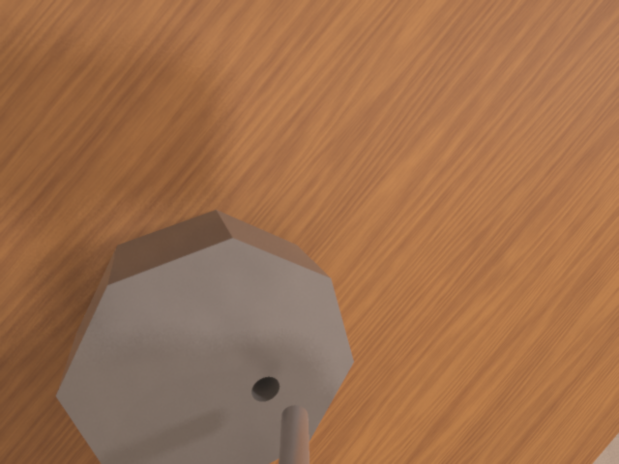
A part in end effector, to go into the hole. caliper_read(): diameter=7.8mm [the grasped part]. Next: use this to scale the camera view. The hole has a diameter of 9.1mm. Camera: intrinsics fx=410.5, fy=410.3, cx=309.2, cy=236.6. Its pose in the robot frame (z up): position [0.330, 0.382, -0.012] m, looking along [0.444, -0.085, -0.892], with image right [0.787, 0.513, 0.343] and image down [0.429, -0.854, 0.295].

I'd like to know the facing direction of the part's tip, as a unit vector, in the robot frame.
[0.28, 0.15, -0.95]

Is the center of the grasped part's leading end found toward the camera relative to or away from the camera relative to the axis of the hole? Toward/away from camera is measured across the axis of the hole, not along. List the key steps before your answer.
Tip at (294, 415), hole at (265, 389)
Gap along the axis ≈ 11.9 mm
Pushed straight in, it lands at (283, 389)
Its miss has a component of 8.4 px away from the camera
Scale that way ≈ 2.5 px/mm
Offset = 8.4 / 2.5 = 3.4 mm
So: Away

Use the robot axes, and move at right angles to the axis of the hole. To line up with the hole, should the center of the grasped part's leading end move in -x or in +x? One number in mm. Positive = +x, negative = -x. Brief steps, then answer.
Move right ≈ -4.9 mm, along [0.64, 0.77, 0.00]
Move away from the camera ≈ -3.4 mm, along [0.77, -0.64, 0.00]
x: -4.9 × 0.64 + -3.4 × 0.77 = -5.8 mm
So: -5.8

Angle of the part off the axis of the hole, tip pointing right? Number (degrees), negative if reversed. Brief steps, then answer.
Tip at (294, 415)
10 mm back along its center line: (294, 441)
If it were straight, that would be at (306, 440)
The difference has a component of 11.2 px left
At about 3.79 px/mm, that's 11.2 / 3.79 = 3.0 mm
Its back end leans asin(3.0 / 10) = 17° that way, so its tip points right
So: 17

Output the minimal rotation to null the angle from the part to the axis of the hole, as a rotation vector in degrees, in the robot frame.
[-9, 17, 0]

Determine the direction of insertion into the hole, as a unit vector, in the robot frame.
[0.00, 0.00, -1.00]

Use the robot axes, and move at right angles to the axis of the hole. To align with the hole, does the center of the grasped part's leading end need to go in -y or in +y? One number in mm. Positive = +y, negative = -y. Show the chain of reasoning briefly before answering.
Move right ≈ -4.9 mm, along [0.64, 0.77, 0.00]
Move away from the camera ≈ -3.4 mm, along [0.77, -0.64, 0.00]
y: -4.9 × 0.77 + -3.4 × -0.64 = -1.6 mm
So: -1.6

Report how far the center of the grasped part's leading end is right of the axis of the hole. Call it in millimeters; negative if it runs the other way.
4.9

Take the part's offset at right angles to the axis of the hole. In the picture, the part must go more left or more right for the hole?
More left

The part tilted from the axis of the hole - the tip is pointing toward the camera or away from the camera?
Away

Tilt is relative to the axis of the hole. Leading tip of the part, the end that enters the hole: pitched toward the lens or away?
Away

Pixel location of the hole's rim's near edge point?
(261, 378)

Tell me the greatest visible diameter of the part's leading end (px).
23 px

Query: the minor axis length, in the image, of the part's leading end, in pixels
19 px

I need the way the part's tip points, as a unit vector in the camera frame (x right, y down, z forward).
[-0.02, -0.29, 0.96]

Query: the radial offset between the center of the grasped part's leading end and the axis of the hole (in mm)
6.0 mm
